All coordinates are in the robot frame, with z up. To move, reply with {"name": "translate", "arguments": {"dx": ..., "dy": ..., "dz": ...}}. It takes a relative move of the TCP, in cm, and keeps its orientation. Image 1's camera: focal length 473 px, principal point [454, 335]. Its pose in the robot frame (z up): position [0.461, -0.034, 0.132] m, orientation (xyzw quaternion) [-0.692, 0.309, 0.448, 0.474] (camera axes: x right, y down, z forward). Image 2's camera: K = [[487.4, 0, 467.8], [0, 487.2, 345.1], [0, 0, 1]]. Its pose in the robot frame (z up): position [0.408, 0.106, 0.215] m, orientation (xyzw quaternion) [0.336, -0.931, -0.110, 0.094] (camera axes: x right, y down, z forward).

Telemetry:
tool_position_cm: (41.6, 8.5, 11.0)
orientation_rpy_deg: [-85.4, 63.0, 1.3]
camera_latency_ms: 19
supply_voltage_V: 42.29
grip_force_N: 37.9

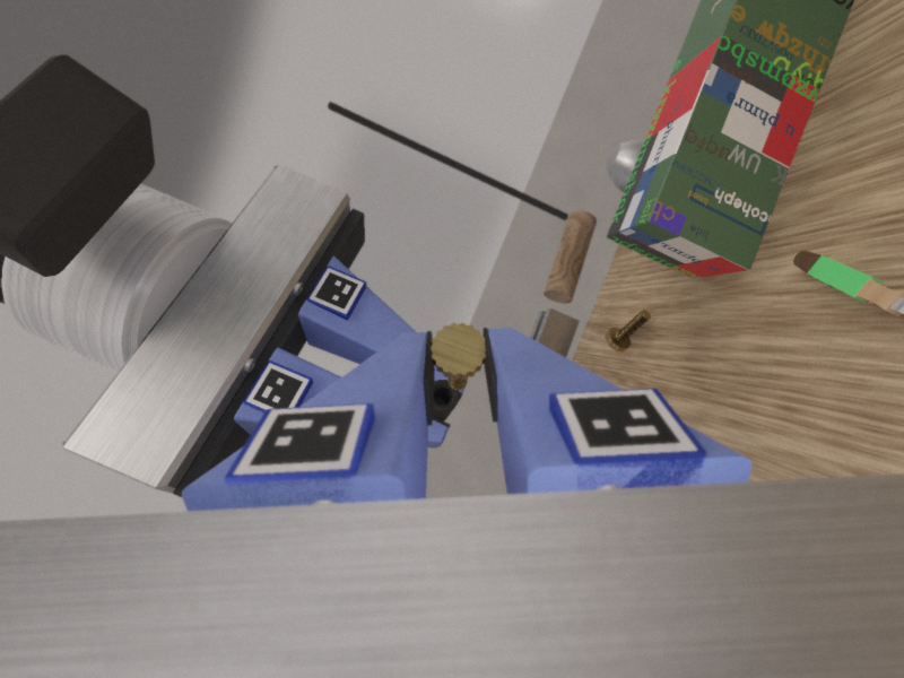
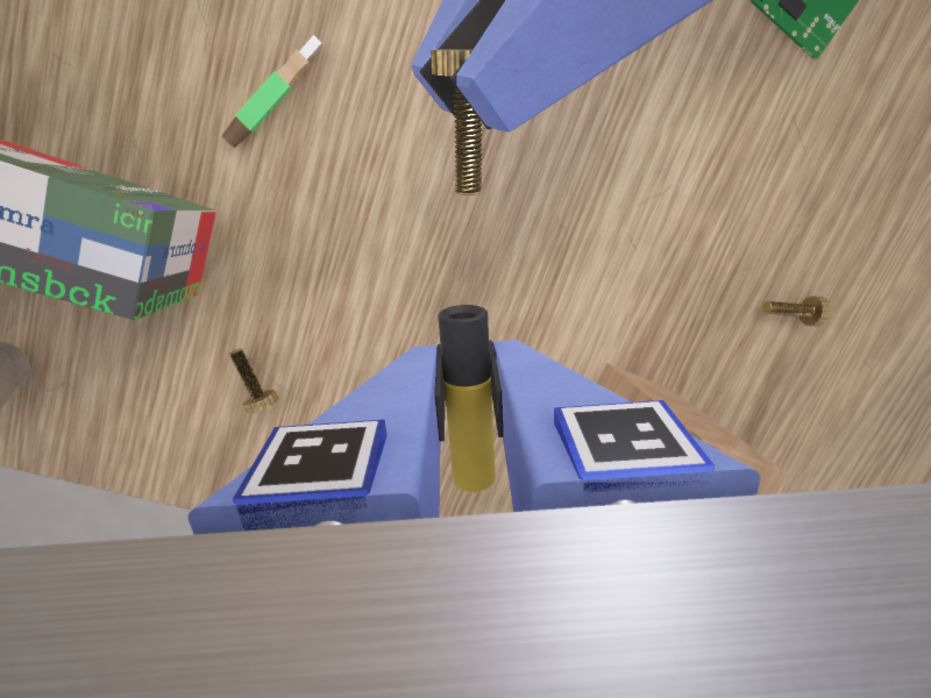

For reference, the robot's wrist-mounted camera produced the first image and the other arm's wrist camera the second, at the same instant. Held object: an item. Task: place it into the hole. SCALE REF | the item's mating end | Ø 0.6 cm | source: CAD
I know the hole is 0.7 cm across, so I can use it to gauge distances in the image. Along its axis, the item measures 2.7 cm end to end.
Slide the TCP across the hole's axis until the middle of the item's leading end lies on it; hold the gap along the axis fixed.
{"name": "translate", "arguments": {"dx": 0.2, "dy": 0.2, "dz": 0.1}}
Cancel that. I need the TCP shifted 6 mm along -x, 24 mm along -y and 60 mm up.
{"name": "translate", "arguments": {"dx": -0.6, "dy": -2.4, "dz": 6.0}}
